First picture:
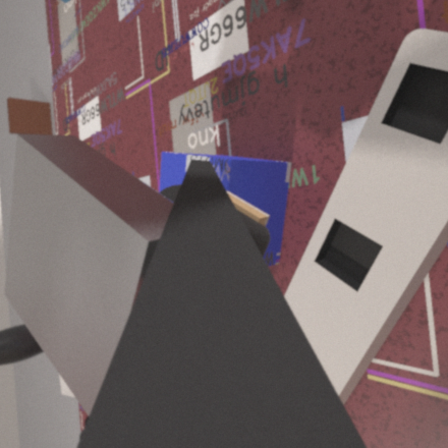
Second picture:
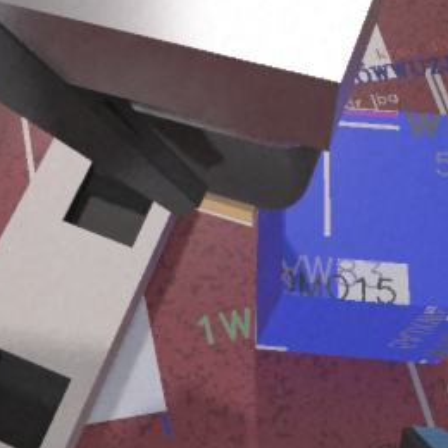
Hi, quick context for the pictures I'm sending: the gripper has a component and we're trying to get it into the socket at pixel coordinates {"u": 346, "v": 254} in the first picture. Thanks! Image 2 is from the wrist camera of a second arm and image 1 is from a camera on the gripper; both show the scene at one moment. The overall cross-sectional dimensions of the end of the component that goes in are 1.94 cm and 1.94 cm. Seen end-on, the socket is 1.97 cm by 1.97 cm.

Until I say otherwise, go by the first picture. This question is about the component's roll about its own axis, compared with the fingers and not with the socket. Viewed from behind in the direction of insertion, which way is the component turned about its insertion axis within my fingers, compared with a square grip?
Clockwise
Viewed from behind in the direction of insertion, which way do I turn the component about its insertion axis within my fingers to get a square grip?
Anticlockwise
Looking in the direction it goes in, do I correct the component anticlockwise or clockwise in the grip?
anticlockwise
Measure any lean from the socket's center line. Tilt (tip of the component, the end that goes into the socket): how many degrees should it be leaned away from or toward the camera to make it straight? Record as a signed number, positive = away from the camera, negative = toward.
-6°
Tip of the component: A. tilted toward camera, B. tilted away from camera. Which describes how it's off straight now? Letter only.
B
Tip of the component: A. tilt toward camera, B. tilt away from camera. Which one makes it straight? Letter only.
A
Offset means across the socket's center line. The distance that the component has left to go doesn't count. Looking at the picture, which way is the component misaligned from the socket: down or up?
Up
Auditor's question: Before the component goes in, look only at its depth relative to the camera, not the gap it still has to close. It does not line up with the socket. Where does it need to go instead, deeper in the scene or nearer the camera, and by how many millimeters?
Nearer the camera, 21.6 mm
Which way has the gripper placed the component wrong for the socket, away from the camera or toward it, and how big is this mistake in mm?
Away from the camera, 21.6 mm.
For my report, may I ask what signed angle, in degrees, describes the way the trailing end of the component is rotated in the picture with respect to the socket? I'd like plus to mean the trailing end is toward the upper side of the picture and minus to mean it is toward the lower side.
-6°
